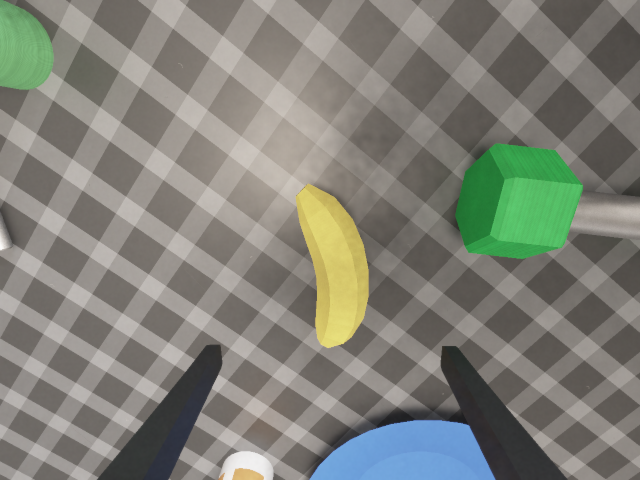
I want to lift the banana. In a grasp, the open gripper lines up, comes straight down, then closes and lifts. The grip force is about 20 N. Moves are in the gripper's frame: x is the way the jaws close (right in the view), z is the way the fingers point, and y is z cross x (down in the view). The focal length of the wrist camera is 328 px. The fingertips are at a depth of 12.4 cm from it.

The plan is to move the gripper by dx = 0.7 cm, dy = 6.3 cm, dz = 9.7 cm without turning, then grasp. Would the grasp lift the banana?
No
